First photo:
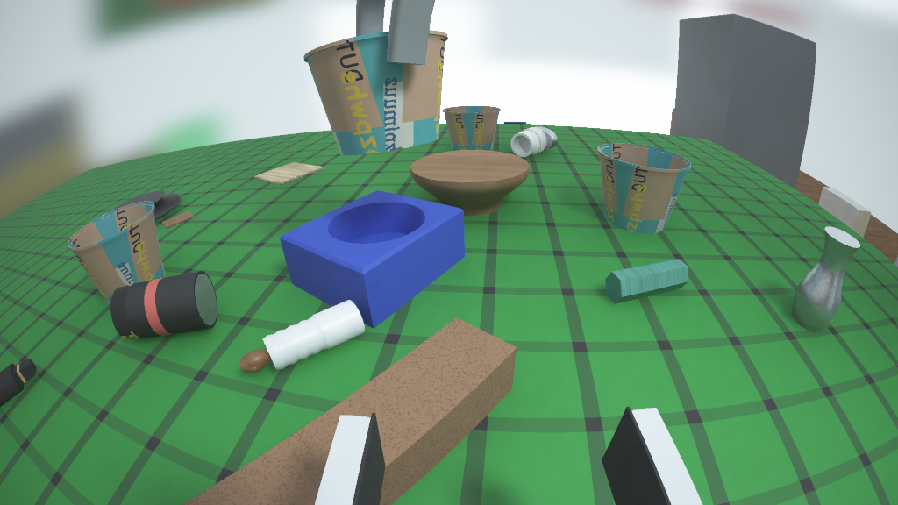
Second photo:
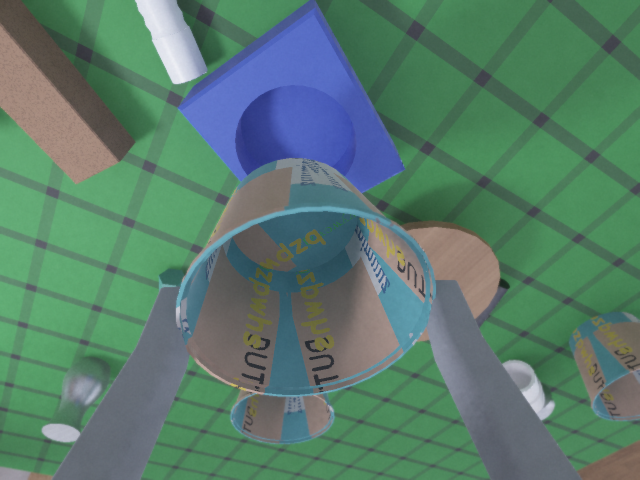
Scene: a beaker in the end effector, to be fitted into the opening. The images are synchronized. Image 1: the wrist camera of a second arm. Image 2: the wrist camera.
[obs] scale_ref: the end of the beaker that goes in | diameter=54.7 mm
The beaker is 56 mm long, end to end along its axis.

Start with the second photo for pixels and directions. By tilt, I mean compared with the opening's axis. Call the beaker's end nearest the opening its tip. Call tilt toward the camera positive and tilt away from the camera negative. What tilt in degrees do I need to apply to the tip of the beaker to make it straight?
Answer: +2°

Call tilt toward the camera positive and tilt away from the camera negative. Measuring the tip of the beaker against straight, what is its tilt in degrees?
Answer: -2°

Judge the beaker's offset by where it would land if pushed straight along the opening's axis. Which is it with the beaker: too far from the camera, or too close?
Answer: Too far from the camera, 12.5 mm.
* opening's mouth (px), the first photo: (376, 220)
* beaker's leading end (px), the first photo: (389, 144)
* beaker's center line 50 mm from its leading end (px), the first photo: (376, 55)
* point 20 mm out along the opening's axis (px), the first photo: (372, 188)
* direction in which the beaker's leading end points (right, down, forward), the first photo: [0.11, 0.91, 0.40]
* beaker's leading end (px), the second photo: (294, 220)
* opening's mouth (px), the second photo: (296, 147)
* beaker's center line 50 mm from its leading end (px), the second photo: (308, 305)
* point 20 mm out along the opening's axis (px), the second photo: (295, 166)
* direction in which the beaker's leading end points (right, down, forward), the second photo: [-0.14, -0.57, 0.81]
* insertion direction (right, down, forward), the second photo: [-0.03, -0.60, 0.80]
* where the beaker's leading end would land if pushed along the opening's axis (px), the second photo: (295, 170)
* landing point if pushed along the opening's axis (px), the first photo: (396, 216)

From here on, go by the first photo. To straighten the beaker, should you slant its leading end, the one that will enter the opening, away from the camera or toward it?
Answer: away

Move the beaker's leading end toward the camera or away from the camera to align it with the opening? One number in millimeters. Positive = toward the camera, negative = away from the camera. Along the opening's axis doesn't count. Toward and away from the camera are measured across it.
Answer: 2.0

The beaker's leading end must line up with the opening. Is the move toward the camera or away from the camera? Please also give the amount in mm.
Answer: toward, 2.0 mm
